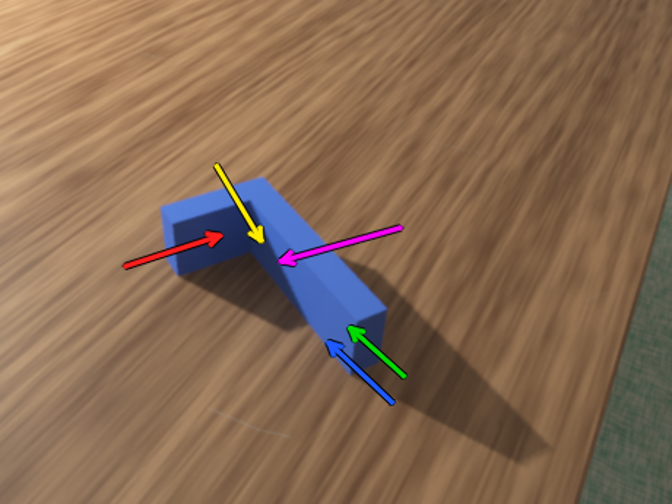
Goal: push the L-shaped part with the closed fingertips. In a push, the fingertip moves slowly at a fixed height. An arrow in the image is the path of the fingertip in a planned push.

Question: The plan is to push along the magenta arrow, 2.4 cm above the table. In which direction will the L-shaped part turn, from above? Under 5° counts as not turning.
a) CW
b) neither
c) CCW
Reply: a
